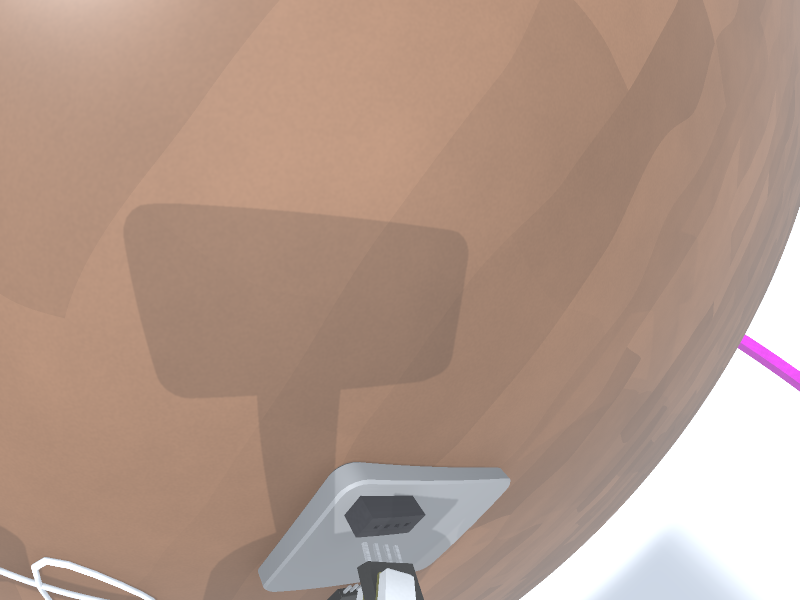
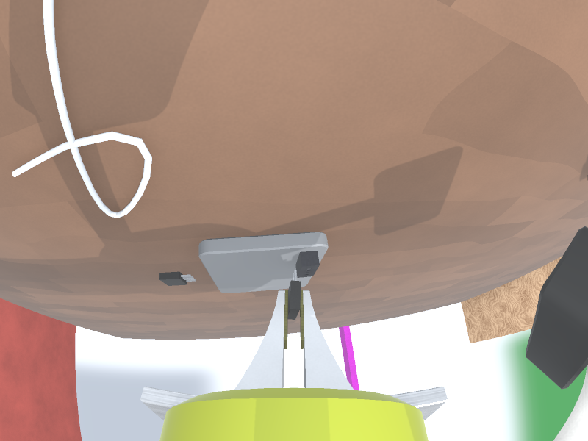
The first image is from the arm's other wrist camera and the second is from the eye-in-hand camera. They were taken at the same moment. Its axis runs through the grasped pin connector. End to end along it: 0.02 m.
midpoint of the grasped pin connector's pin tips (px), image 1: (380, 544)
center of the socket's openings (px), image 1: (392, 526)
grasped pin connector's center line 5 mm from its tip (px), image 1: (384, 561)
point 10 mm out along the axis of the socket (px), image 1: (411, 556)
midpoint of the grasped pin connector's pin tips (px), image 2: (294, 275)
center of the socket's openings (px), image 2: (307, 271)
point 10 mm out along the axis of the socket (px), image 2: (310, 291)
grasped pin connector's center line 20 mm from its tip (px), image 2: (292, 314)
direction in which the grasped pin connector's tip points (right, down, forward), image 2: [0.03, -0.79, 0.61]
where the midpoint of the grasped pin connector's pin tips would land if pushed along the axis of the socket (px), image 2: (293, 273)
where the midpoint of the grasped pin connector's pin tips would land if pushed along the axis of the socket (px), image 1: (378, 541)
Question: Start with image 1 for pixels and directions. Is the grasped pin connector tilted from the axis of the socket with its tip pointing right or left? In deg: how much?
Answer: right, 14°
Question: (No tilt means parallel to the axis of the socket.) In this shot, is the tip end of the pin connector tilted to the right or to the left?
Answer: It's tilted to the right.
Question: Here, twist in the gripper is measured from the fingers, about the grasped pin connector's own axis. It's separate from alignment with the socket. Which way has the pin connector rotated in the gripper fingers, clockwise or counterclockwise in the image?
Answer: Clockwise
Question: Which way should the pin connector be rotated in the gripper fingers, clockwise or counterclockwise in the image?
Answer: Counterclockwise
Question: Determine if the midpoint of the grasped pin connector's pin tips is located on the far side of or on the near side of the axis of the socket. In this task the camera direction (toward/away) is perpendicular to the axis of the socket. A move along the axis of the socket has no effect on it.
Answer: far side
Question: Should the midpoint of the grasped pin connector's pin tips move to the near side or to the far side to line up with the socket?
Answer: near side
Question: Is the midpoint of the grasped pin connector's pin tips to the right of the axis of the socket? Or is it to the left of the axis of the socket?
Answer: left
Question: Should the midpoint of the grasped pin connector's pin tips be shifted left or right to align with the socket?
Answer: right
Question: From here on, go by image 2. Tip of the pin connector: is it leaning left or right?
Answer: Right.
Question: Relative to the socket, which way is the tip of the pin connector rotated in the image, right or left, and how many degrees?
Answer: Right, 8 degrees
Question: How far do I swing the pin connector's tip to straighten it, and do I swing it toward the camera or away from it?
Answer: 12°, toward the camera
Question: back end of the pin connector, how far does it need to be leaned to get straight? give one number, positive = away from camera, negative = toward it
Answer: +12°
